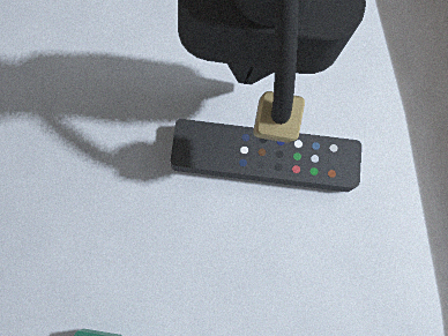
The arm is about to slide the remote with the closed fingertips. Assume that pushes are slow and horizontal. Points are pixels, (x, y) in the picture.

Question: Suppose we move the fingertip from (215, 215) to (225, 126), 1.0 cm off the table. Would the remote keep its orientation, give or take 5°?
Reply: No.
